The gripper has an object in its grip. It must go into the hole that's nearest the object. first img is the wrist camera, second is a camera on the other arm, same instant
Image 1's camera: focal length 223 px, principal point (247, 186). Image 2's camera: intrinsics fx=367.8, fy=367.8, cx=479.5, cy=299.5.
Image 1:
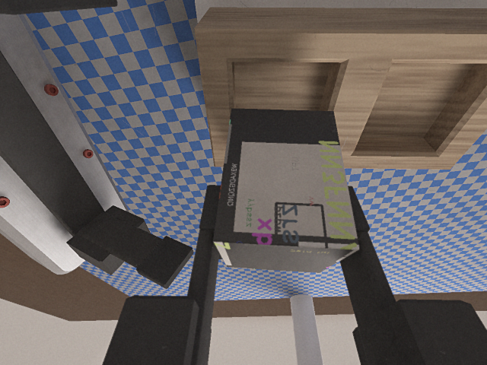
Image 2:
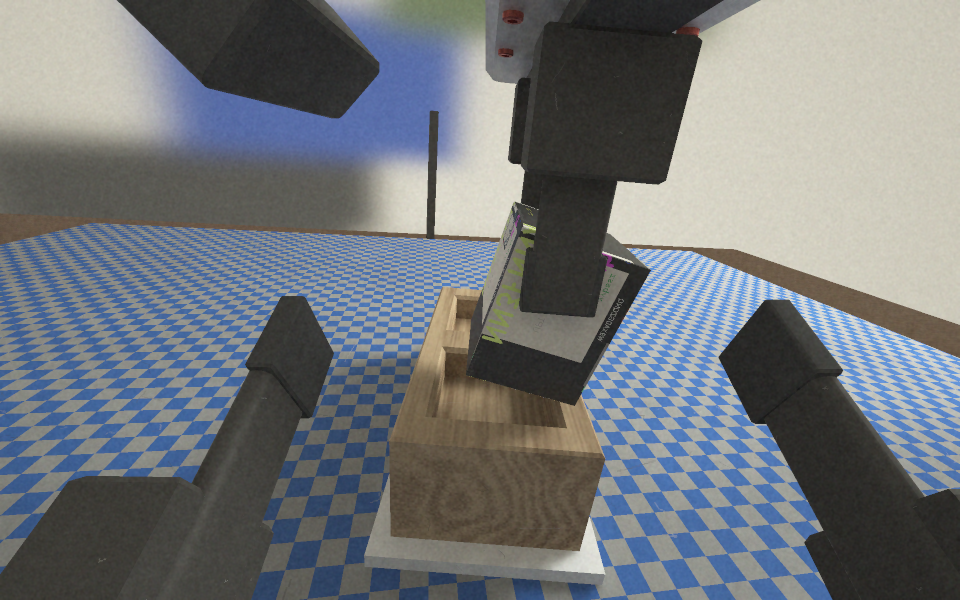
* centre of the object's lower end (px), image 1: (277, 143)
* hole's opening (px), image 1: (280, 114)
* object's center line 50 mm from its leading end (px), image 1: (277, 253)
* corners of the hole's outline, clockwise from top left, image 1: (231, 63), (342, 64), (317, 152), (235, 151)
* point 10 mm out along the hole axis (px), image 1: (282, 126)
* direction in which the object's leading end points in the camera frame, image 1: [0.06, -0.87, 0.49]
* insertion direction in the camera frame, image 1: [0.02, -0.73, 0.68]
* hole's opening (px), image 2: (495, 381)
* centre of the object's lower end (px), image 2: (517, 358)
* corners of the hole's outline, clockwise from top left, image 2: (445, 348), (542, 356), (560, 423), (431, 413)
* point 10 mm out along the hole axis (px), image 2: (497, 359)
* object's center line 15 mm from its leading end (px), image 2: (531, 326)
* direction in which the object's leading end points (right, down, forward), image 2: [-0.31, 0.86, 0.41]
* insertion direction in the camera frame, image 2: [-0.08, 0.92, 0.38]
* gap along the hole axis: 12.5 mm
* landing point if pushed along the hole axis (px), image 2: (513, 385)
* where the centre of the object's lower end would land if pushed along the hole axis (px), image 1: (275, 128)

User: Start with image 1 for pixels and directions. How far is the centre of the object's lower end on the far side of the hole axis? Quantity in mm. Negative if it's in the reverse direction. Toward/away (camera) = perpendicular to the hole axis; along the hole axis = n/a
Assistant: 6.6

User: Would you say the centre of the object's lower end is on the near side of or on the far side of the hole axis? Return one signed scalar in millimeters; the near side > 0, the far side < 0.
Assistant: -6.6

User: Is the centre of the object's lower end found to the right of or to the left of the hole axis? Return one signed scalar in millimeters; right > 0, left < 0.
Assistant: -3.6

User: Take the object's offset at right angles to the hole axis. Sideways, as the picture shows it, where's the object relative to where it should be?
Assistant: Too far left

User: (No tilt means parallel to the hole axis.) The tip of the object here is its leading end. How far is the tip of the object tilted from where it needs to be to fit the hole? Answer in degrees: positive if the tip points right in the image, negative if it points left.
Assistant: +5°

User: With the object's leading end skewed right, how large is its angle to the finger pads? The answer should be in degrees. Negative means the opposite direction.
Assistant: 3

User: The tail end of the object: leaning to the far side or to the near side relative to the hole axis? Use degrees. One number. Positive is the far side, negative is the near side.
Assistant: 13

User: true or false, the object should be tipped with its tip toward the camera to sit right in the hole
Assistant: false
